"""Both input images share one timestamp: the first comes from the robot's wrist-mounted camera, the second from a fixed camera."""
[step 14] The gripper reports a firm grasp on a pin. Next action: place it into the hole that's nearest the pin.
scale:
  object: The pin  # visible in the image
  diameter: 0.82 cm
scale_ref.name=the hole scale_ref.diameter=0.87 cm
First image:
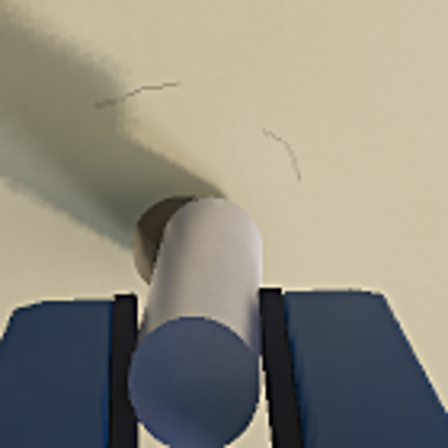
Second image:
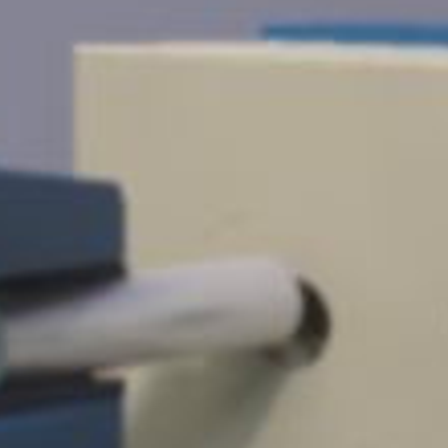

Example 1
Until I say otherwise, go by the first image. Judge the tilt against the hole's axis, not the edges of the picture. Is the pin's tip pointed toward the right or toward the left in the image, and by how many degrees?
Toward the right, 2°
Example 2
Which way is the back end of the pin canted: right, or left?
It's canted left.
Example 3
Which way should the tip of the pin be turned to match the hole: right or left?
Left
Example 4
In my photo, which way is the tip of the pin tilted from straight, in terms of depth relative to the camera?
Away from the camera
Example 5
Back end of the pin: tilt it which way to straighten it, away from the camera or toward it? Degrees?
Away from the camera, 9°
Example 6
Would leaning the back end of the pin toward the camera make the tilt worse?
Yes
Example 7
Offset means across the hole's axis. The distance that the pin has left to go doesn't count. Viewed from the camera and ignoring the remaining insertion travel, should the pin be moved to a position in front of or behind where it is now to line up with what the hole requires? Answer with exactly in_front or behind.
behind
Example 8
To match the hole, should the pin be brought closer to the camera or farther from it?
Farther
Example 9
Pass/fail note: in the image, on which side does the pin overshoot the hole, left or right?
Right
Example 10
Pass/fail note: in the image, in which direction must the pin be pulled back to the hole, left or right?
Left
